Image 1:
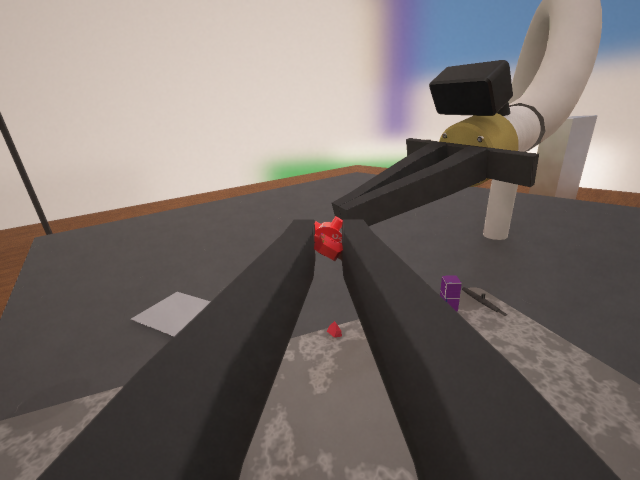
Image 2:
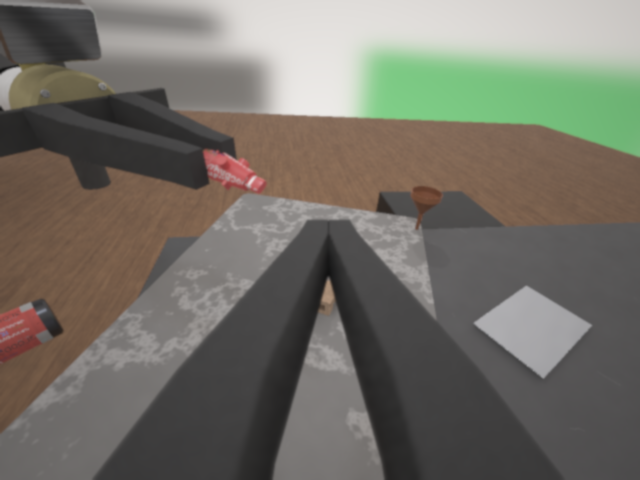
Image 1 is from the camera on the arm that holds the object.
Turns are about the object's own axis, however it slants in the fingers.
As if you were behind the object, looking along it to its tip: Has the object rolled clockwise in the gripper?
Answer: Yes
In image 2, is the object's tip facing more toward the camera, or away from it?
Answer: Toward
